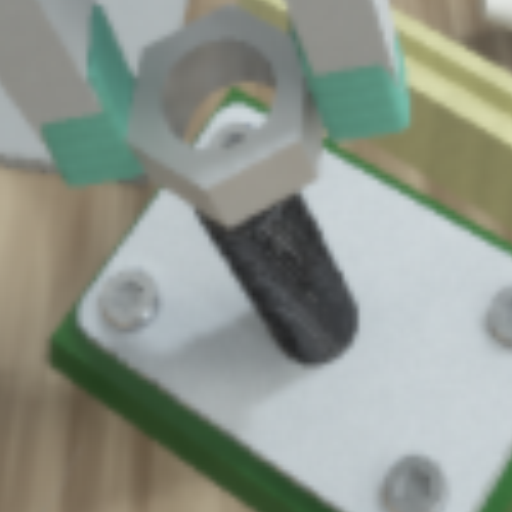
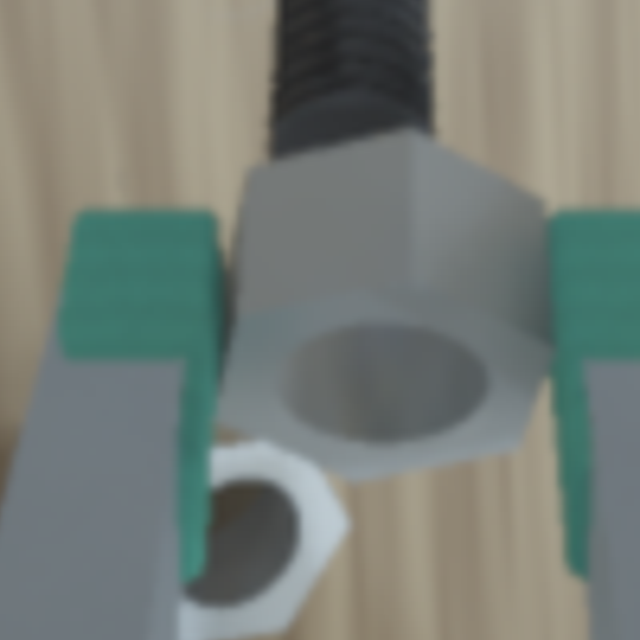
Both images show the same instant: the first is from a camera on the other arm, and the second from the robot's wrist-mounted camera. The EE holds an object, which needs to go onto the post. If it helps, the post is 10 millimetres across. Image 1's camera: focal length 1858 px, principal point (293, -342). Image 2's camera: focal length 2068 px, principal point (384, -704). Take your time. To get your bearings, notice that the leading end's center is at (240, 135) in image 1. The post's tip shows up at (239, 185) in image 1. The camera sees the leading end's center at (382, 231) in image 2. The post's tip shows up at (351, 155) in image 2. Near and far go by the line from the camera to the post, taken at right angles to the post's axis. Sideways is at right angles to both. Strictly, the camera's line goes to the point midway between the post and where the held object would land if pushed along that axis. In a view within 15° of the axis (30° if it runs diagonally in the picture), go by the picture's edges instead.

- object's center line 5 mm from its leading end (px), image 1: (227, 110)
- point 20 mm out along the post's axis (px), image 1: (183, 87)
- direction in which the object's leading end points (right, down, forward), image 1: [0.22, 0.64, 0.74]
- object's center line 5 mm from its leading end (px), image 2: (382, 319)
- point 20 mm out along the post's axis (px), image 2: (345, 517)
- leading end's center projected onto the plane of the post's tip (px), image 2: (382, 133)
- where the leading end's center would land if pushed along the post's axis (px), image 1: (256, 163)
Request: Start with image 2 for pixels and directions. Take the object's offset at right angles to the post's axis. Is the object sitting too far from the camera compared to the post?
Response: No
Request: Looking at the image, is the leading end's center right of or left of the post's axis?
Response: right
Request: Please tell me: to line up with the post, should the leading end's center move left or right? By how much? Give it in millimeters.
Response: left, 1.8 mm
